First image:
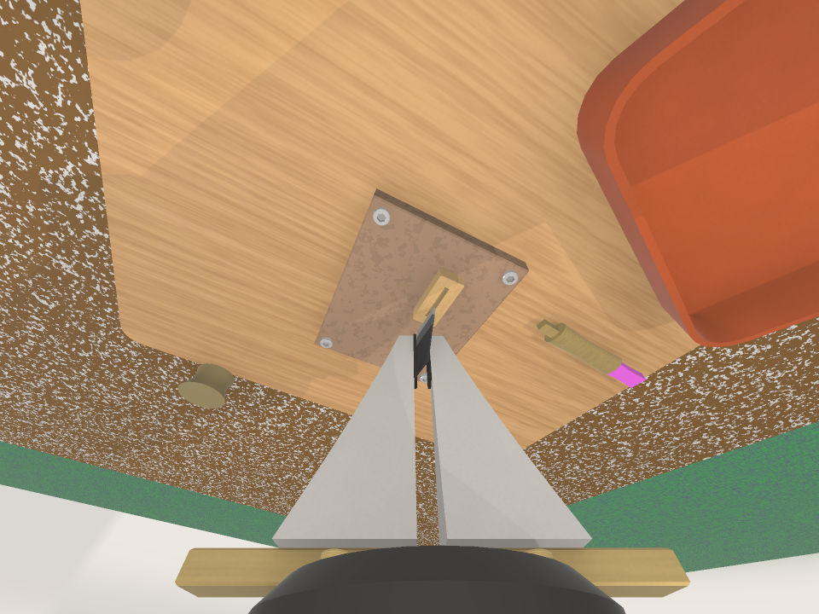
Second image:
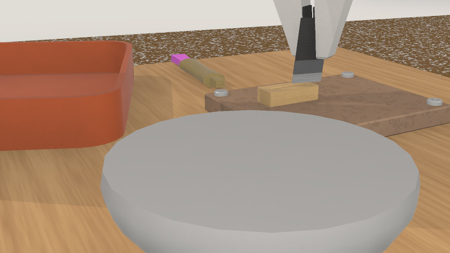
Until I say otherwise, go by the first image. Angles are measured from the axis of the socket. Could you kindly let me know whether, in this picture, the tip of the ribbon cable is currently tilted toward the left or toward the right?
The tip is tilted toward the right.
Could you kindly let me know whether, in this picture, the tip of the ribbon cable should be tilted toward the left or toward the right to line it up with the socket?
The tip should be tilted toward the left.
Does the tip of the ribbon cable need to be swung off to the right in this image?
No.
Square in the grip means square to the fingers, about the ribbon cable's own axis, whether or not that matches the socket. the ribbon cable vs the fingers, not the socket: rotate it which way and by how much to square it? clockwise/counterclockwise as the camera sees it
counterclockwise, 23°
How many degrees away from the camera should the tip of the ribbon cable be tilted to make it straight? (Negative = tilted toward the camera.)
2°
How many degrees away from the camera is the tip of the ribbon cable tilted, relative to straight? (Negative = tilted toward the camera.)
-2°
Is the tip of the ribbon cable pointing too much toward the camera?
Yes
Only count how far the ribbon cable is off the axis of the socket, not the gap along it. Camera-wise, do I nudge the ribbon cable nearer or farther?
nearer
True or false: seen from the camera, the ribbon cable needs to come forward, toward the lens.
True
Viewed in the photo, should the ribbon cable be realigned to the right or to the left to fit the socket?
Right
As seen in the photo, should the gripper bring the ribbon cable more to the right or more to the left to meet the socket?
It should bring it more to the right.
